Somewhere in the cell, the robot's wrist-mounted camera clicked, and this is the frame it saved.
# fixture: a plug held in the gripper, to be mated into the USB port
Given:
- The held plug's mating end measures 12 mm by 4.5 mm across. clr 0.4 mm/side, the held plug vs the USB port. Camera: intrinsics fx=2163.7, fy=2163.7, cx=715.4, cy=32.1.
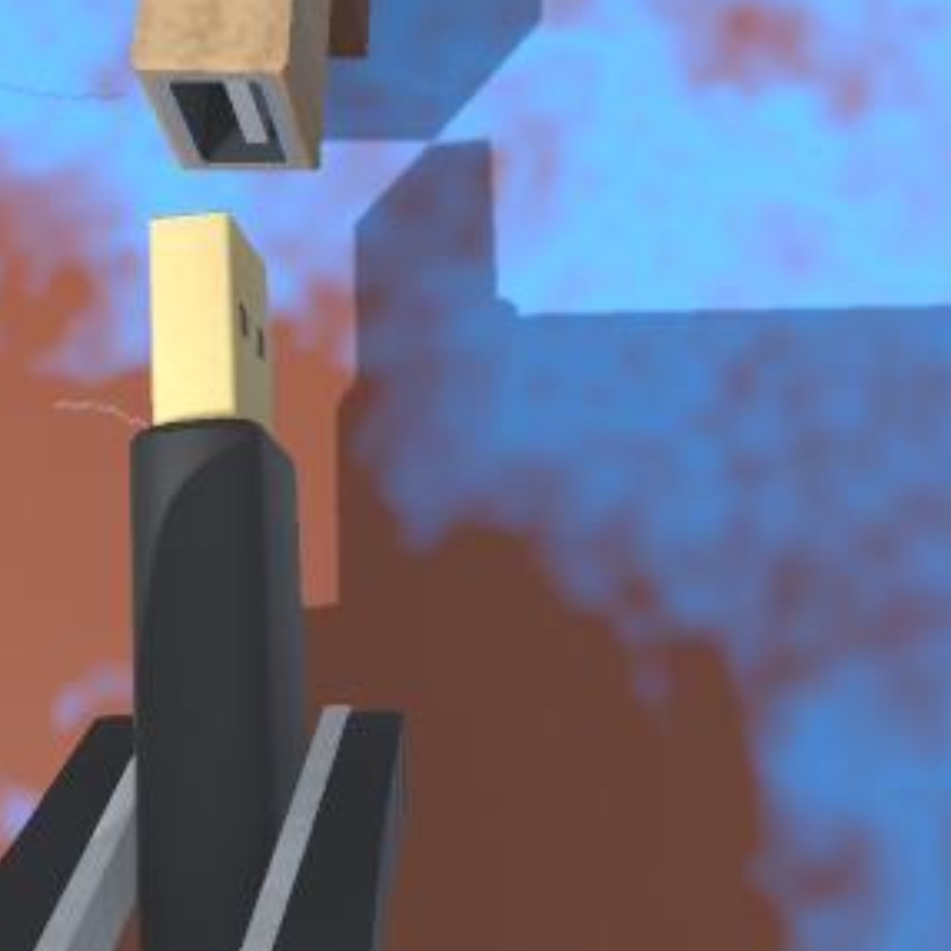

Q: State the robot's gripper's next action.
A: Swing the plug's tail end 6 degrees left and 3 degrees toward the camera, pivoting on its tip. Roll it 2 degrees clockwise, as seen from its tail end. Shift the plug 0.6 mm right and 0.8 mm away from the camera. Then slide it straight in.
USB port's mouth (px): [230, 123]
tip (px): [209, 240]
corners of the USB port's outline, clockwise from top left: [167, 80], [259, 80], [287, 163], [203, 163]
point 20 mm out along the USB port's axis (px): [202, 453]
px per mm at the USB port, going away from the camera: 6.4
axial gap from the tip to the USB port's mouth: 7.8 mm
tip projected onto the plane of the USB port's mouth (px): [220, 117]
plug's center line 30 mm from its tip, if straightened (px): [162, 785]
